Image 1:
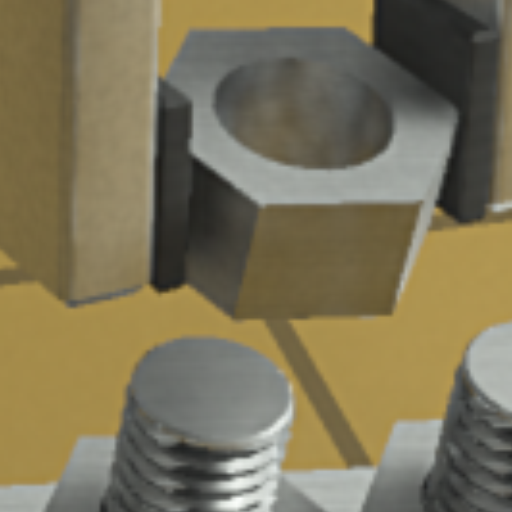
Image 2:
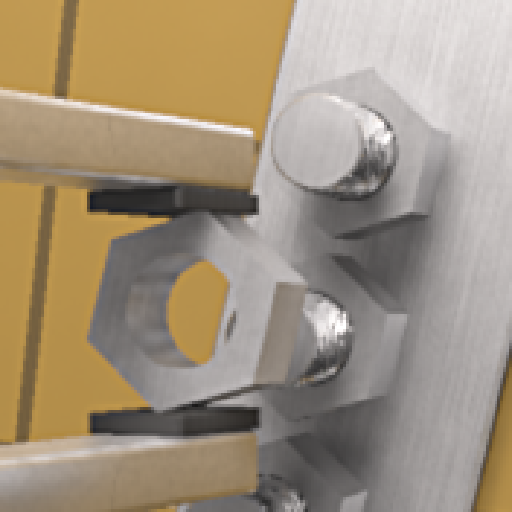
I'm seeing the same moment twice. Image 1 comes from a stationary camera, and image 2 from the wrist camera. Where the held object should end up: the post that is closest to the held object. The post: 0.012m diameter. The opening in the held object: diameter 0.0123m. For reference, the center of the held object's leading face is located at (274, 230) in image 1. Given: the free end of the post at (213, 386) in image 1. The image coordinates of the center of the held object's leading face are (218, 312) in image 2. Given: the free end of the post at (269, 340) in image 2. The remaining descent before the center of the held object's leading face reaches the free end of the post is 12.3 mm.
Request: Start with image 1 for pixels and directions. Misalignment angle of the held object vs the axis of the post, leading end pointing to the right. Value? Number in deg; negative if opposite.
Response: -1

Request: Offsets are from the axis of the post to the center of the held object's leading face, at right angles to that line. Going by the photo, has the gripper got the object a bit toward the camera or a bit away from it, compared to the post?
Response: A bit away from the camera, 3.1 mm.

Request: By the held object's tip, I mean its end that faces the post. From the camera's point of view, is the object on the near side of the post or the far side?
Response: The far side.

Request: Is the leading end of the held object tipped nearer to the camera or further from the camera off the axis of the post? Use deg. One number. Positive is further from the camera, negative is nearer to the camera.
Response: -1

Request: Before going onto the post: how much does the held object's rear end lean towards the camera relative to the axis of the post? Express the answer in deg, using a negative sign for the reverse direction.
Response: -1

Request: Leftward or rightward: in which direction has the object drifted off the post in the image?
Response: Rightward
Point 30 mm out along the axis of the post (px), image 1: (286, 45)
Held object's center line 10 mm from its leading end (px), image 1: (303, 115)
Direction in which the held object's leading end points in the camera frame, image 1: [-0.08, 0.74, 0.66]
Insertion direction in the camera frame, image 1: [-0.06, 0.74, 0.67]
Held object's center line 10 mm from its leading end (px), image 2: (181, 311)
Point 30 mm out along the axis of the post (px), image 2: (163, 346)
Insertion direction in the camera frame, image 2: [0.17, -0.01, 0.99]
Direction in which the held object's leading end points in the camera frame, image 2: [0.17, 0.01, 0.99]
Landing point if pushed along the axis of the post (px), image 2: (258, 312)
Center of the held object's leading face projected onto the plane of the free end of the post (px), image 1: (245, 364)
